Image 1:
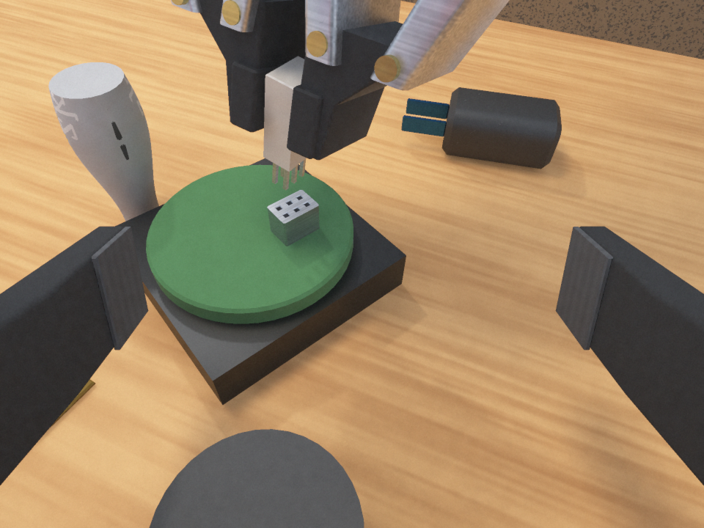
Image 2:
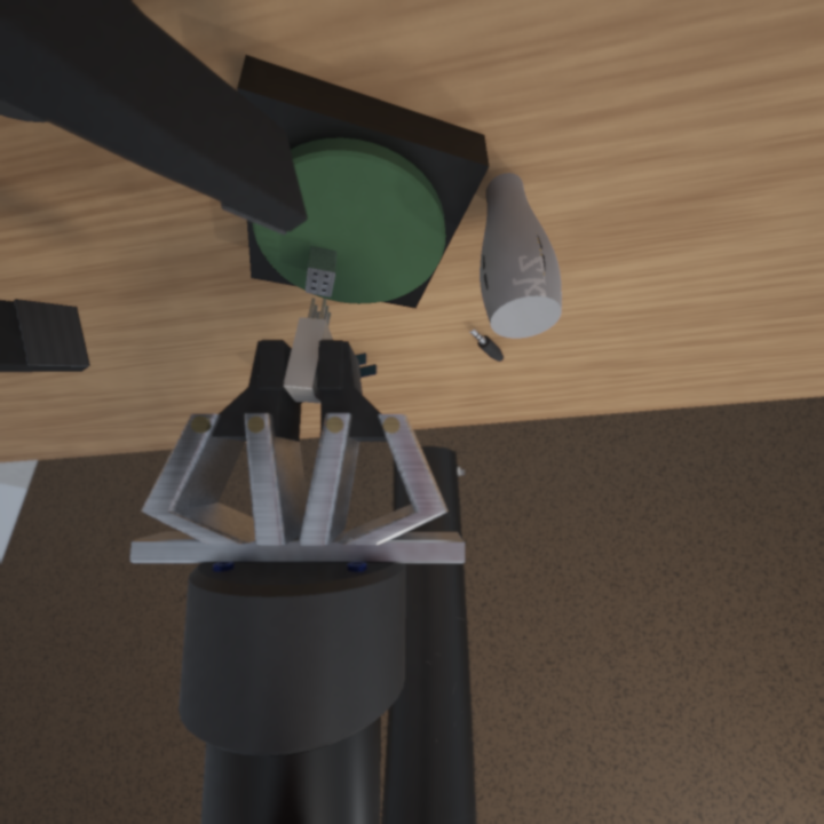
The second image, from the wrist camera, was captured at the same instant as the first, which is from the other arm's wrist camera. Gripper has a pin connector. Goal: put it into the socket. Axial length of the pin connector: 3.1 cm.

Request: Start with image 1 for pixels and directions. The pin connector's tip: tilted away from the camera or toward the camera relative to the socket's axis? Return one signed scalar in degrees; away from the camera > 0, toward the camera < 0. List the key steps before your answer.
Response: If it were straight, the pin connector would be seen about 50° from end-on
It's seen about 48° from end-on
Its rear end leans 50 - 48 = 2° toward the camera, so its tip points away from the camera
=> +2
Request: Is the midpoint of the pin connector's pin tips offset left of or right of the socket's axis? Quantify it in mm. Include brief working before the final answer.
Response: Tip at (288, 178), socket at (293, 206)
Gap along the axis ≈ 8.9 mm
Pushed straight in, it lands at (290, 203)
Its miss has a component of 2.1 px left
Scale that way ≈ 3.61 px/mm
Offset = 2.1 / 3.61 = 0.6 mm
=> Left, 0.6 mm
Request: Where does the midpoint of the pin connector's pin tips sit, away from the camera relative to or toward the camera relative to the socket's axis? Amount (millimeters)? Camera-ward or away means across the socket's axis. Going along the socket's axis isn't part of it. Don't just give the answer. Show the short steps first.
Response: Image 1: tip at (288, 178), socket at (293, 206)
Image 2: tip at (321, 306), socket at (319, 283)
Let g be the gap along the axis, d the offset away from image 1's camera, and s the offset to the right in image 1
s ≈ -0.6 mm
In image 1 it looks 7.3 mm out along the axis: 0.73 g + 0.68 d = 7.3
In image 2 it looks 1.2 mm across the axis (right is positive): 0.83 d - 0.56 s = 1.2
Solving: g = 9.0 mm, d = 1.0 mm
=> Away, 1.0 mm
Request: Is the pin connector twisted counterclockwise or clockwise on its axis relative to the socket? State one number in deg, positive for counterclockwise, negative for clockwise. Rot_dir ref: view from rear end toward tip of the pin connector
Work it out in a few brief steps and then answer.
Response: Across its tip, its midline runs from (281, 174) to (295, 182)
Matched to the socket, that would run from (283, 173) to (293, 183)
So it's rolled about 18° counterclockwise
=> +18
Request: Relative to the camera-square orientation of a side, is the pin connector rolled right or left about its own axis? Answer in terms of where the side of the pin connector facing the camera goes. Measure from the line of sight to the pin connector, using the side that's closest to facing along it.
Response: Left
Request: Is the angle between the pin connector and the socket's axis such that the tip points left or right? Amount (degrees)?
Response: Left, 8 degrees
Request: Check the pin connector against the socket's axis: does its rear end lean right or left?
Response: Right
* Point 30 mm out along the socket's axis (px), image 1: (284, 110)
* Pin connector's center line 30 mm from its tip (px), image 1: (296, 75)
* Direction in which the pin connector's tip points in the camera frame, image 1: [-0.16, 0.62, 0.77]
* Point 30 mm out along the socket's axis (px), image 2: (313, 363)
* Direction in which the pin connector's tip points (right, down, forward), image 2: [0.10, -0.93, 0.34]
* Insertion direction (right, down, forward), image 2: [-0.02, -0.92, 0.39]
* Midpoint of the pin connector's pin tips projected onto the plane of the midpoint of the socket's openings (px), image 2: (323, 283)
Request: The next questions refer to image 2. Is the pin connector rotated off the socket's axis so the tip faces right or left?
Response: Right
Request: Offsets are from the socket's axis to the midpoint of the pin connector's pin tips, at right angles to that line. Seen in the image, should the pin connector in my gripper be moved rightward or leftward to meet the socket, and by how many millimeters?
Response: Leftward, 1.2 mm
